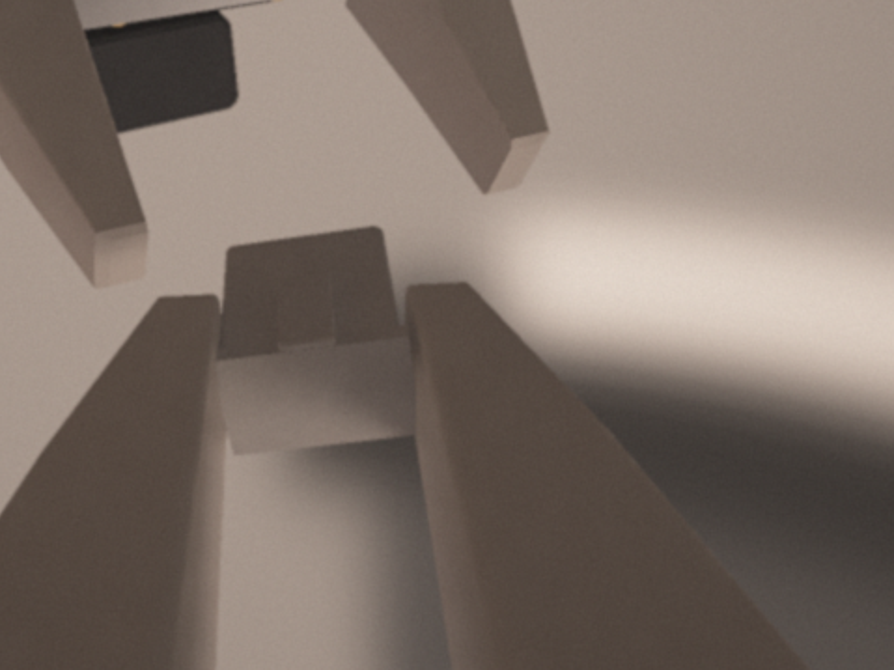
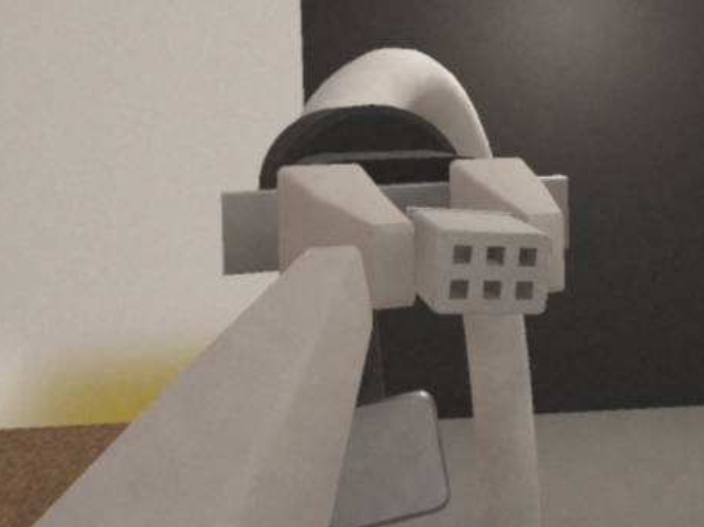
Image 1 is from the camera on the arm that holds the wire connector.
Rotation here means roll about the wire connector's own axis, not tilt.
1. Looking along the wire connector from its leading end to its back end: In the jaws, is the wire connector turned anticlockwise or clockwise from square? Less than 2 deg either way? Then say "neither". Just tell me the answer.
Clockwise
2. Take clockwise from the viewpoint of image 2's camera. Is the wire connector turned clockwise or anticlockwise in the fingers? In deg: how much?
Clockwise, 6 deg
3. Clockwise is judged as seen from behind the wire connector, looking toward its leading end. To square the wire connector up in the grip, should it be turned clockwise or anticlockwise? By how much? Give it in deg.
Clockwise, 6 deg
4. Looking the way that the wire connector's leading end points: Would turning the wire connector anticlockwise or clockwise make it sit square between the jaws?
Clockwise
